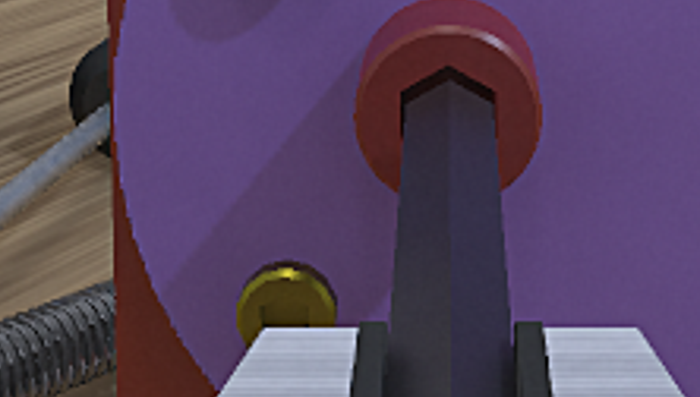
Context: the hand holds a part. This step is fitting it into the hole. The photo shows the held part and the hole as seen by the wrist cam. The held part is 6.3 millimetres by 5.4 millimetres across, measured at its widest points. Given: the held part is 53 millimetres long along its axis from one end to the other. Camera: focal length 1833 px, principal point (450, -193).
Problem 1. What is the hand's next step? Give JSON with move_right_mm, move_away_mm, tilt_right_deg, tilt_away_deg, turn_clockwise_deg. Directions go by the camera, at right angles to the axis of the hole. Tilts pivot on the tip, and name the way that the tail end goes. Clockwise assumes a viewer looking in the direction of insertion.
{"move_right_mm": -0.1, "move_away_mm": 0.0, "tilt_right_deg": 0, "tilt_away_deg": -1, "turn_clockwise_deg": 0}

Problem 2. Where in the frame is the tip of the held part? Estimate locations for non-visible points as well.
(449, 126)

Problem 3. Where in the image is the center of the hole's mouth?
(448, 119)

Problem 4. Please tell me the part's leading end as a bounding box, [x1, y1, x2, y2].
[405, 81, 492, 171]

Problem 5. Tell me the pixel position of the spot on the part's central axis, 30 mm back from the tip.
(450, 326)

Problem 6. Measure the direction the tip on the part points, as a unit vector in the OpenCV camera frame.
[0.00, -0.14, 0.99]

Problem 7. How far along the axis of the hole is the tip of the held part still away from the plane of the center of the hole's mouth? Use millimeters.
1.6 mm

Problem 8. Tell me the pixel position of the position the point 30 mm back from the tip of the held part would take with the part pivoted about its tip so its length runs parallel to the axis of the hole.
(449, 319)

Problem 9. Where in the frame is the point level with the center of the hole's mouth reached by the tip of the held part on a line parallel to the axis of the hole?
(449, 119)
